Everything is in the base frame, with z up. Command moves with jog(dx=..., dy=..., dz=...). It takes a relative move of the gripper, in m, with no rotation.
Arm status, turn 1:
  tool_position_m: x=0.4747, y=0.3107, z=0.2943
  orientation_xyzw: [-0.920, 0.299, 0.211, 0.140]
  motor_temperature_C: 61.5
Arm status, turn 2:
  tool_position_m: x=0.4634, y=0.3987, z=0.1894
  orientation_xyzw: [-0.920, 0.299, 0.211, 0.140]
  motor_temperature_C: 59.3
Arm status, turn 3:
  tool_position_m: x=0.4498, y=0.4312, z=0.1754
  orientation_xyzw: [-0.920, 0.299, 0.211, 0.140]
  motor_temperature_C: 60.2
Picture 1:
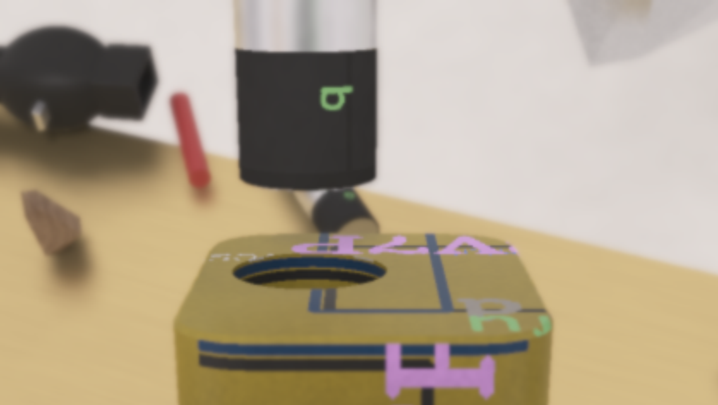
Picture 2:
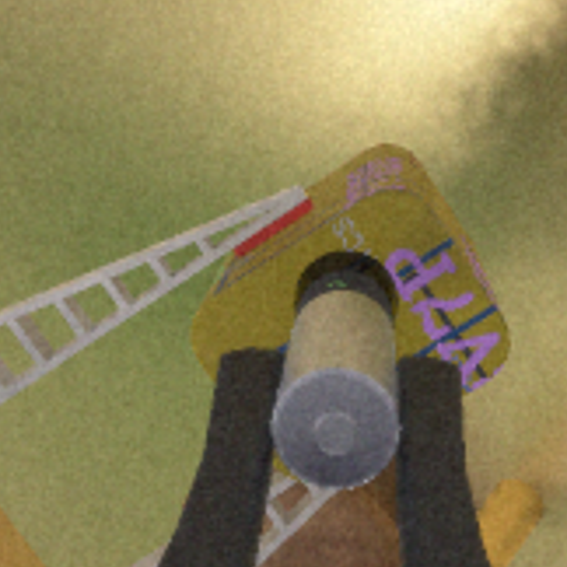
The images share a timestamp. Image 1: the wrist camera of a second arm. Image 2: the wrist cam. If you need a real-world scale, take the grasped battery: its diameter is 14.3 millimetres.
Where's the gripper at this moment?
x=0.4498, y=0.4312, z=0.1754
